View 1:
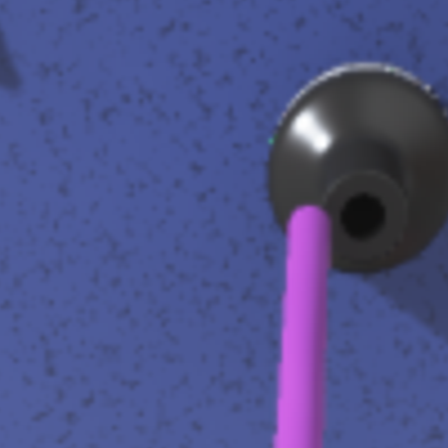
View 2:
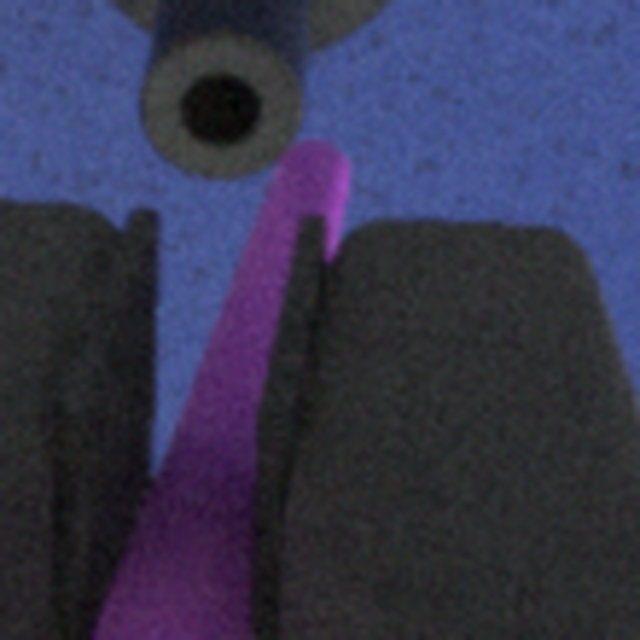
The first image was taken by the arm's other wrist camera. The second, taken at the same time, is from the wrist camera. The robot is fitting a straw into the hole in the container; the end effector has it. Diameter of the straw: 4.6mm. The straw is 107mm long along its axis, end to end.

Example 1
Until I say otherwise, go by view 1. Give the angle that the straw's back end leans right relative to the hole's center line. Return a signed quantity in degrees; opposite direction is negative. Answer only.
1

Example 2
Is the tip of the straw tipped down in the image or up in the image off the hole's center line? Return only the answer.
up

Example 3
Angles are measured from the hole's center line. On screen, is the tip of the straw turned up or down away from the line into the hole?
up
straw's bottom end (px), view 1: (309, 224)
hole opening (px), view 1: (363, 217)
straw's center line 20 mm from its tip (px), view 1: (305, 313)
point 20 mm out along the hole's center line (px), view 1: (363, 246)
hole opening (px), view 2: (220, 110)
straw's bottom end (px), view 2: (312, 175)
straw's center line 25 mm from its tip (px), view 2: (293, 241)
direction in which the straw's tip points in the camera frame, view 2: [-0.05, -0.04, 1.00]
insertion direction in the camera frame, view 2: [-0.06, -0.35, 0.93]
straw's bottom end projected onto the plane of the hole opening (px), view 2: (316, 116)
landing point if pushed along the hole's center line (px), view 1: (311, 213)
